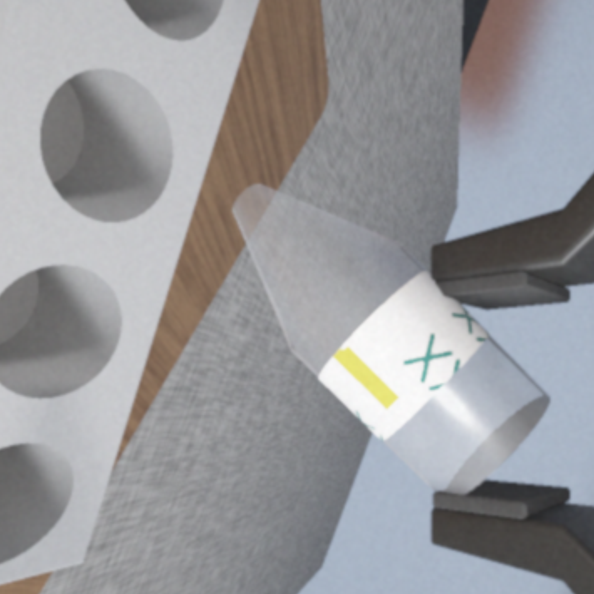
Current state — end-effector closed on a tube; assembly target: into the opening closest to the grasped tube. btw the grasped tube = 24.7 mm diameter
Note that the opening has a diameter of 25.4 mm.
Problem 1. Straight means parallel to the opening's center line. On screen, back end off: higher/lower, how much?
Lower, 27°
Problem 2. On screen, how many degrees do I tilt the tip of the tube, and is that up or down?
27°, down
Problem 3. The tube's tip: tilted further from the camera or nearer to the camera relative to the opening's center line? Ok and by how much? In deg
Nearer, 17 deg
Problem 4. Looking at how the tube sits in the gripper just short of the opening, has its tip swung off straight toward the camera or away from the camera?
Its tip has swung 17° toward the camera.
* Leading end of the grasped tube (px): (247, 198)
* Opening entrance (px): (113, 150)
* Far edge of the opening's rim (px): (171, 168)
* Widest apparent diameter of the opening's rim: 155 px
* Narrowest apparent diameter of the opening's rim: 131 px
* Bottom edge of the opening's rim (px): (101, 221)
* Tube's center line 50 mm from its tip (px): (467, 419)
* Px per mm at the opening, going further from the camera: 5.4
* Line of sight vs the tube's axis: 69 deg
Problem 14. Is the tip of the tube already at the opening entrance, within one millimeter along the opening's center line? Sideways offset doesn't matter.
No
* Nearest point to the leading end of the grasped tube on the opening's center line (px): (248, 193)
